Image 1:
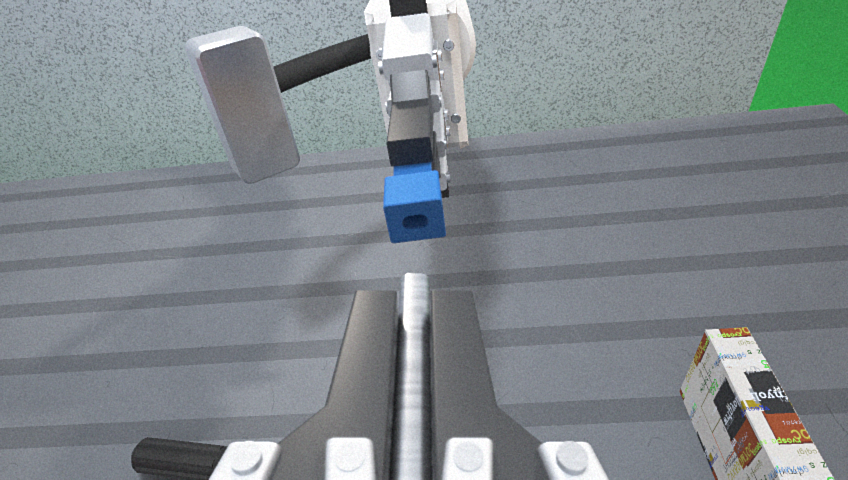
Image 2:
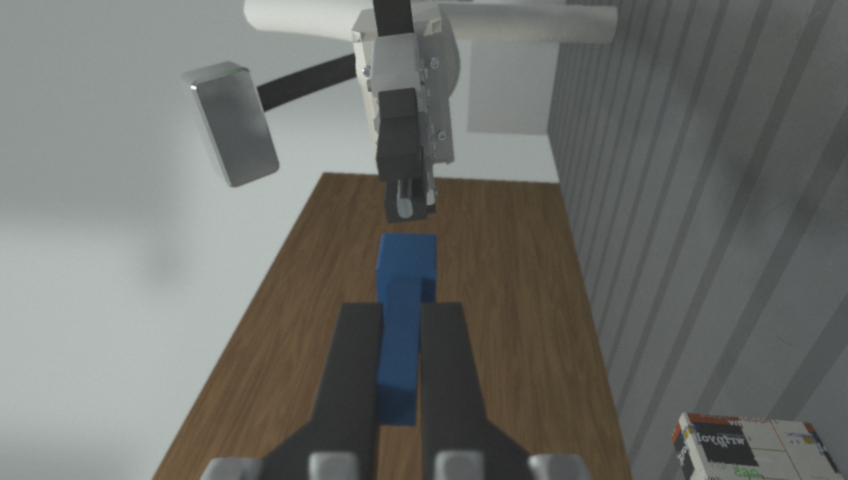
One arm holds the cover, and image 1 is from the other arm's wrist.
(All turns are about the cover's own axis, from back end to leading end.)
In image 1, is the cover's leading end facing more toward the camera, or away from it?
Toward
